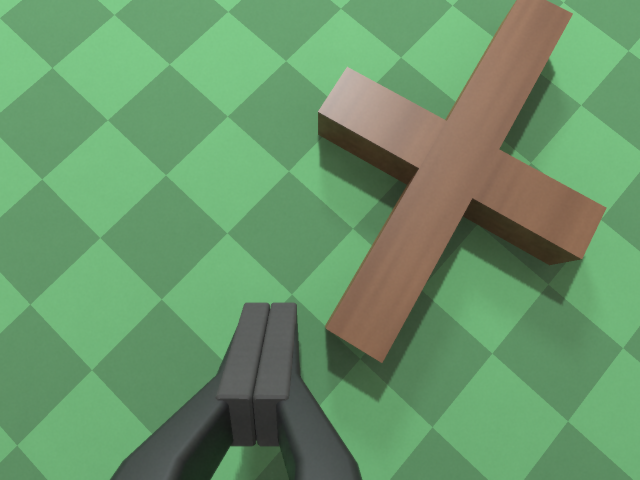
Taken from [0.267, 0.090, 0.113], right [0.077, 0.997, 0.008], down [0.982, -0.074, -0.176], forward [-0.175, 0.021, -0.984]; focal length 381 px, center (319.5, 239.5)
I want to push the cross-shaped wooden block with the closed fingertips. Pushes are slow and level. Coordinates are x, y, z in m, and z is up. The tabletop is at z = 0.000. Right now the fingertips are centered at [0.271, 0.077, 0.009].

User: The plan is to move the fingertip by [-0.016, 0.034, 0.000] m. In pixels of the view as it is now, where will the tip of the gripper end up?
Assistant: [391, 255]

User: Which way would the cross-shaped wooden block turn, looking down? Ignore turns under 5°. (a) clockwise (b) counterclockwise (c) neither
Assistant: b
